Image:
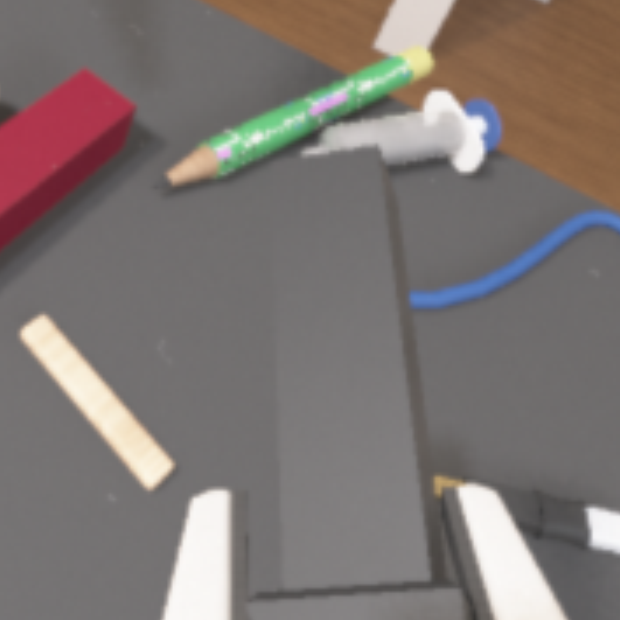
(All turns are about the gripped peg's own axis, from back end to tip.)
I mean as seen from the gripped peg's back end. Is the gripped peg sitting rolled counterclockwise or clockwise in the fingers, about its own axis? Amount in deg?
counterclockwise, 16°

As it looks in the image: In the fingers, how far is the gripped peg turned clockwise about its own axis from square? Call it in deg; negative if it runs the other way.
-16

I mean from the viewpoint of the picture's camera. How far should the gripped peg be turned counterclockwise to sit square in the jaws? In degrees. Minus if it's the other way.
-16

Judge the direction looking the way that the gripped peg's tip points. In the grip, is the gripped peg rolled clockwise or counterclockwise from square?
counterclockwise
